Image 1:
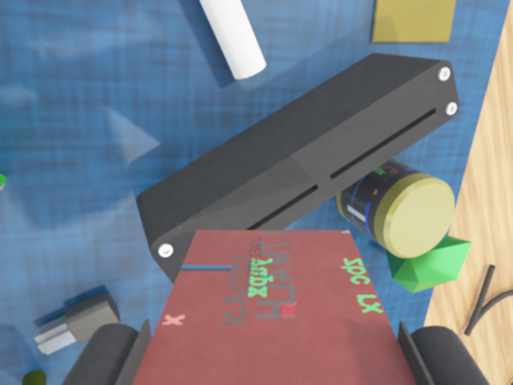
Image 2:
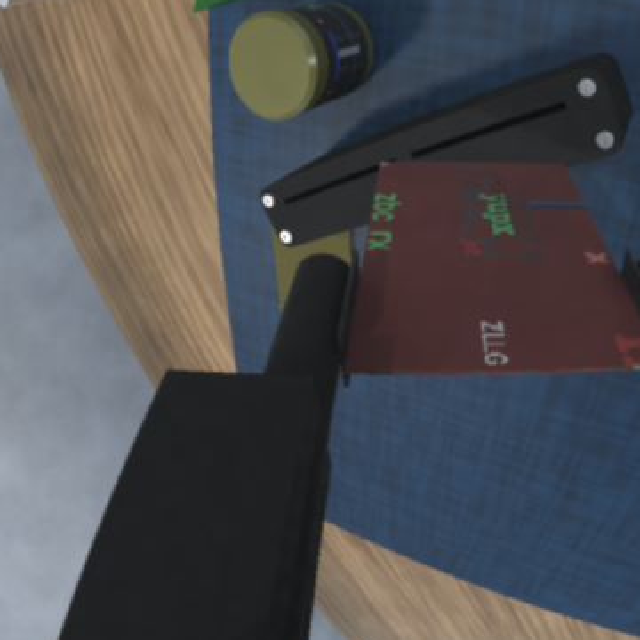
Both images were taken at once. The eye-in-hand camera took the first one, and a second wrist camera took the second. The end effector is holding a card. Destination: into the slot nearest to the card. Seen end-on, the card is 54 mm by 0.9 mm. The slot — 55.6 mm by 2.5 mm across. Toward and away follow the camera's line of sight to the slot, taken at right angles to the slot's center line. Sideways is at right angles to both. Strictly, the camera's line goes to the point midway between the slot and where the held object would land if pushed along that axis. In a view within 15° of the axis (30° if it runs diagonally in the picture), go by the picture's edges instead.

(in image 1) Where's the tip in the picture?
[272, 231]
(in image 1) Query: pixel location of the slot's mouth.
[260, 222]
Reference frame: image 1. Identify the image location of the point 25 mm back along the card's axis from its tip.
[272, 266]
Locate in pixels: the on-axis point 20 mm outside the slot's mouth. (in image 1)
[281, 246]
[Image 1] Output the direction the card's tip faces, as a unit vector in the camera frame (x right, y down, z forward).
[0.03, -0.31, 0.95]
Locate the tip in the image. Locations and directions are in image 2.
[473, 163]
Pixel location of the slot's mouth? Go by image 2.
[484, 131]
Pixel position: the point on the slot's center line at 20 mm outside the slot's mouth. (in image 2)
[462, 148]
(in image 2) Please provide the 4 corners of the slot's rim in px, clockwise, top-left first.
[410, 152], [564, 101], [567, 109], [413, 159]
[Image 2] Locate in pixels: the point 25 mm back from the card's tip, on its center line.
[480, 202]
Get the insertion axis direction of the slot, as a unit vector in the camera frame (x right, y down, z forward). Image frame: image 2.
[0.39, -0.45, 0.80]
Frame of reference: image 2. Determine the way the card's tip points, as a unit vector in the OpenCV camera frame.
[0.00, -0.55, 0.83]
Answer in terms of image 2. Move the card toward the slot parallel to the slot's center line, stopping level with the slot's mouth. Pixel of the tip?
[490, 147]
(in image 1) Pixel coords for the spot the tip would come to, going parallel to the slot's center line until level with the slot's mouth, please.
[255, 212]
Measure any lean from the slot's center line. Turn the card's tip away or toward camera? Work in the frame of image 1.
toward
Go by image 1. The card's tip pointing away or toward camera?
away
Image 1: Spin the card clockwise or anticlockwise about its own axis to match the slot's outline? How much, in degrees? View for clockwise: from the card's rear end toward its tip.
26° anticlockwise
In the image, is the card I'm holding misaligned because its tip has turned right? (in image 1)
Yes
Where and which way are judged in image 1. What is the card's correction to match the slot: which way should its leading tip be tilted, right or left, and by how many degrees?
Left, 16 degrees
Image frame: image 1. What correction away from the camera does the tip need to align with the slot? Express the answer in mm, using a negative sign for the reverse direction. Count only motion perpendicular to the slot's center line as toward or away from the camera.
6
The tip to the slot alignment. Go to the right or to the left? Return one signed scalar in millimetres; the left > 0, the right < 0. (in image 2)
2
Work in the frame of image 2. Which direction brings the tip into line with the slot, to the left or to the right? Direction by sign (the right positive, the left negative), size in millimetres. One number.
-2
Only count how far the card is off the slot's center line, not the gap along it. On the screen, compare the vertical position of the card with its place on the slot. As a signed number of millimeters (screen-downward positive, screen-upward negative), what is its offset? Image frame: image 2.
+5 mm
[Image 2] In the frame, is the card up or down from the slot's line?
It's down from the line in the frame.
